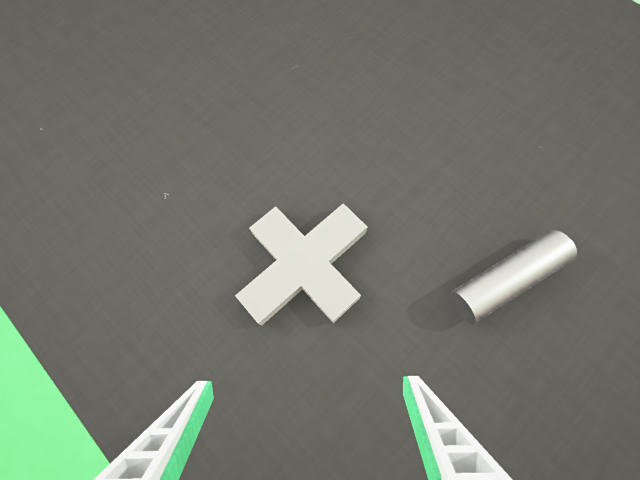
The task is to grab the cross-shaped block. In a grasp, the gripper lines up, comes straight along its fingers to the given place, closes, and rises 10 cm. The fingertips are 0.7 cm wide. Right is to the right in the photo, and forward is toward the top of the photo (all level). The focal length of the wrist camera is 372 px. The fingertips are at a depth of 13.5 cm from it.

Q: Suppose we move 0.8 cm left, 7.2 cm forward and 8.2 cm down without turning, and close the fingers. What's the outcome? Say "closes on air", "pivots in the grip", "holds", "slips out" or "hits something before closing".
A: holds

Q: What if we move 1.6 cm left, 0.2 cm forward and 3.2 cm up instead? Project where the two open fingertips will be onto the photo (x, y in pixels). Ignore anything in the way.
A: [122, 388] and [363, 382]

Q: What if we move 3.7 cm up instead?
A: [171, 395] and [426, 389]

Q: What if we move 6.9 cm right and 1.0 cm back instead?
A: [404, 418] and [606, 414]

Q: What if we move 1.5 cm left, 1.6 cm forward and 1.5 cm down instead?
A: [192, 346] and [358, 341]

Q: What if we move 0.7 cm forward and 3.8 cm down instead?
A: [239, 369] and [387, 365]

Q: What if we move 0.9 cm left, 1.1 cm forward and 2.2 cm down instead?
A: [210, 360] and [370, 356]

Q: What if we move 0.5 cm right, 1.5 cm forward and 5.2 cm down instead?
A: [256, 353] and [392, 350]

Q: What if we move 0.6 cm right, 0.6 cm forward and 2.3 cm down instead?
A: [245, 371] and [407, 367]
